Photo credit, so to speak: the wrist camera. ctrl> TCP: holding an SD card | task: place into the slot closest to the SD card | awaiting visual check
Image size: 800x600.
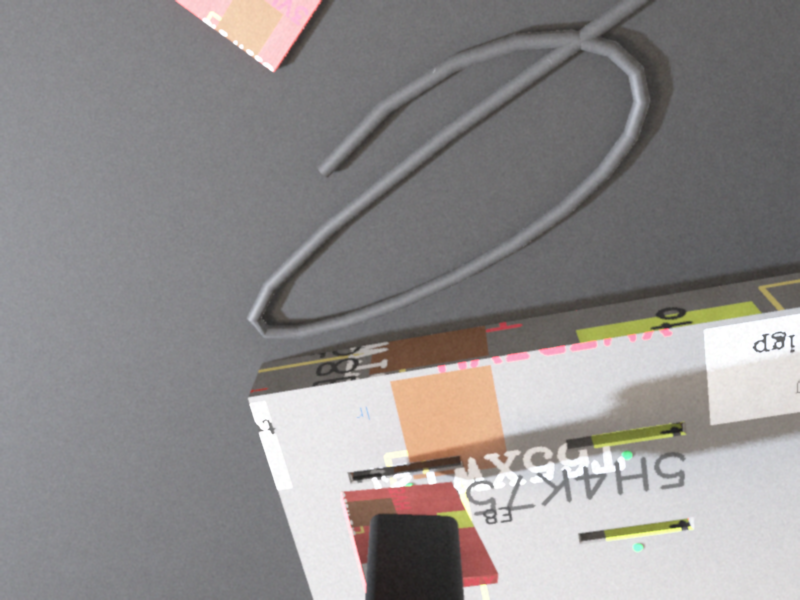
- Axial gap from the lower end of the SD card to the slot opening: 5 mm
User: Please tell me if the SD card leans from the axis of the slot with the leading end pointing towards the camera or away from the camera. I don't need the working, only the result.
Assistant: Away
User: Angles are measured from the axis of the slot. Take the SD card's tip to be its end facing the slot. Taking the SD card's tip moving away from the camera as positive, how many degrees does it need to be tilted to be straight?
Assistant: -6°
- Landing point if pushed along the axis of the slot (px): [397, 477]
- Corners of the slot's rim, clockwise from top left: [349, 473], [459, 456], [461, 466], [351, 482]
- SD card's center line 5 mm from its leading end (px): [401, 503]
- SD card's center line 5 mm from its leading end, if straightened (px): [396, 505]
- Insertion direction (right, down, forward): [0.04, -0.41, 0.91]
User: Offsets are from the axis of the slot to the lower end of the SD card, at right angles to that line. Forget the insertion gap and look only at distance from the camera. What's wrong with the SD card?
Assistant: Too far from the camera.
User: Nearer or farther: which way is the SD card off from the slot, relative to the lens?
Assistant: Farther
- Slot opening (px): [405, 469]
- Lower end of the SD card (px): [397, 490]
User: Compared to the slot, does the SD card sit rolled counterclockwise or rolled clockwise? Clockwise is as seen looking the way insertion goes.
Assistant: Clockwise
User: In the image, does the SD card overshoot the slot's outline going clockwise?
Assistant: Yes.
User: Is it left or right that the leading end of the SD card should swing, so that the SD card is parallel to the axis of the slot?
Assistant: Right
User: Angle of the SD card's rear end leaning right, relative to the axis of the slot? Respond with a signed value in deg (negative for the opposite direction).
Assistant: 14
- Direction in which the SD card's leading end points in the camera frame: [-0.21, -0.32, 0.92]
